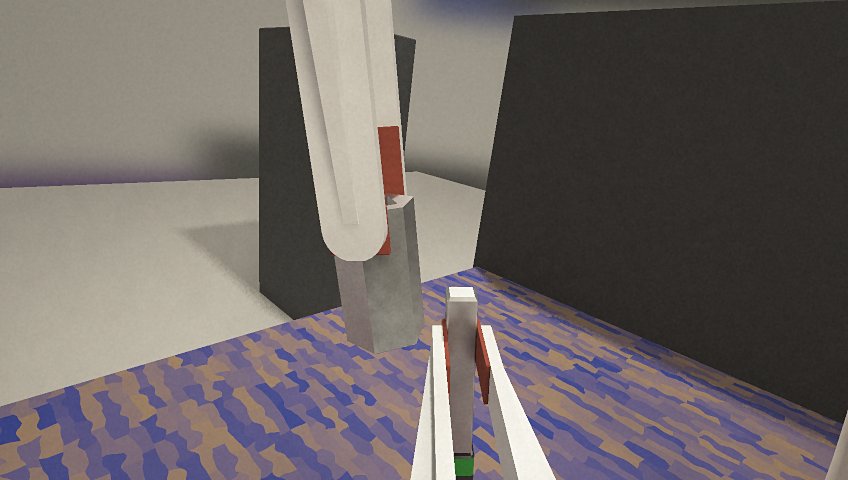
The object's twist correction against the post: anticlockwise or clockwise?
The twist correction is clockwise.
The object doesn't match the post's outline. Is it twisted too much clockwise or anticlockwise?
anticlockwise
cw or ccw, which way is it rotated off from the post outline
ccw
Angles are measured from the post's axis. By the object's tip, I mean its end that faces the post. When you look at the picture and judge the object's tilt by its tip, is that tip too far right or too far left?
The tip is too far right.
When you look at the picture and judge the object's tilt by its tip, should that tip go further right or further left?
The tip should go further left.
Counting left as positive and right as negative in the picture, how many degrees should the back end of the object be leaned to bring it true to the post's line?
-5°
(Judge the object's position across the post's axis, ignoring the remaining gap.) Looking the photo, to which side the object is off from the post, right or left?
Left
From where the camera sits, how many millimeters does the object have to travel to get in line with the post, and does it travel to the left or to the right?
20.8 mm, to the right
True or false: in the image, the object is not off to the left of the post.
False
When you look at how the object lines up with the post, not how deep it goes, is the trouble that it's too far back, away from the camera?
No
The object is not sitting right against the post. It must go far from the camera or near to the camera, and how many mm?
Far from the camera, by 26.2 mm.
